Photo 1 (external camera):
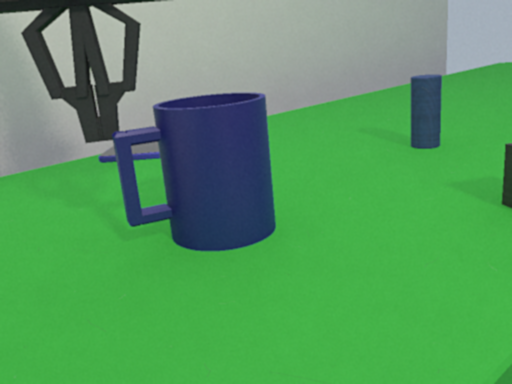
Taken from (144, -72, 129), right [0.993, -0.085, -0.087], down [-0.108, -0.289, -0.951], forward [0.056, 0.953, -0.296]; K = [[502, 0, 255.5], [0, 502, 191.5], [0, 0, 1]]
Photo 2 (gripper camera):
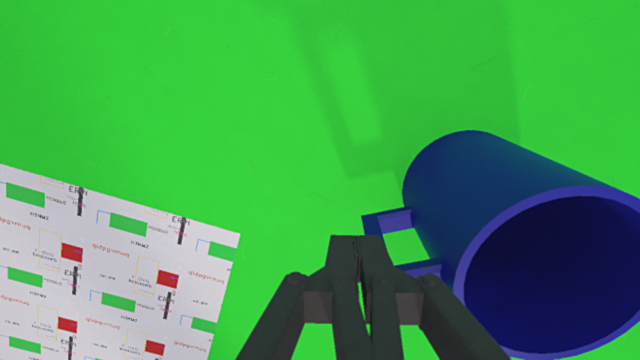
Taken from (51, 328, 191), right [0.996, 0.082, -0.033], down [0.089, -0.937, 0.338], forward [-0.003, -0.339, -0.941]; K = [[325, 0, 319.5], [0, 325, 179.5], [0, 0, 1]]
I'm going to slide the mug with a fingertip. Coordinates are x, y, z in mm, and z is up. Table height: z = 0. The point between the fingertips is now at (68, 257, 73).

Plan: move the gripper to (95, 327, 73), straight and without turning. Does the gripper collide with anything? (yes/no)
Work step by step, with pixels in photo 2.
Path of the gripper's tip: (354, 248) to (459, 76)
Height above the table: 73 mm to 73 mm
Nothing is in the way.
Answer: no

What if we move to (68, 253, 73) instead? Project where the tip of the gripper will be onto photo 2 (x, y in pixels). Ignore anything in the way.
(353, 255)

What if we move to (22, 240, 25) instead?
(265, 221)

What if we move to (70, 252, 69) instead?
(358, 253)

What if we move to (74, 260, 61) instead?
(369, 228)

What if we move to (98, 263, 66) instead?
(426, 233)

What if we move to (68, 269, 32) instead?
(352, 186)

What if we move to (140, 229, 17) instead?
(462, 248)

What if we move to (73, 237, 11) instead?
(352, 222)
